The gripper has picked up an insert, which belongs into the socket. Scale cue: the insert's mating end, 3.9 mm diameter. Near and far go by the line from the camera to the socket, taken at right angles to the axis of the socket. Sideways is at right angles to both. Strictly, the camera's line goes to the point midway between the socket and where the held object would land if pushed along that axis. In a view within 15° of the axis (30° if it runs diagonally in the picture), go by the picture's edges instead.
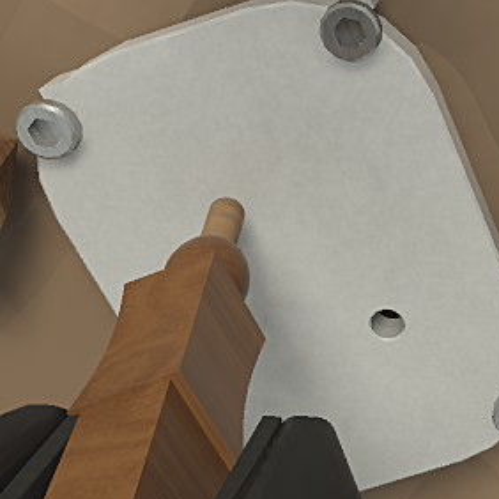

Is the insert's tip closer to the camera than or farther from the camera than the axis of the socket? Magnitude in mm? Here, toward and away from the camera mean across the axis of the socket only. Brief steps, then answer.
Tip at [227, 212], socket at [387, 325]
Gap along the axis ≈ 0.4 mm
Pushed straight in, it lands at [228, 210]
Its miss has a component of 49.1 px closer to the camera
Scale that way ≈ 7.27 px/mm
Offset = 49.1 / 7.27 = 6.8 mm
Answer: closer, 6.8 mm
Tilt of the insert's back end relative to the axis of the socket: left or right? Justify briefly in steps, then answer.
Tip at [227, 212]
50 mm back along its center line: [148, 473]
If it were straight, that would be at [50, 482]
The difference has a component of 88.6 px right
At about 14.41 px/mm, that's 88.6 / 14.41 = 6.1 mm
Its back end leans asin(6.1 / 50) = 7° that way, so its tip points left
Answer: right
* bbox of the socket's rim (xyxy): [370, 310, 403, 339]
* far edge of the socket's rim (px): [380, 338]
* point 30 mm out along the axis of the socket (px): [348, 474]
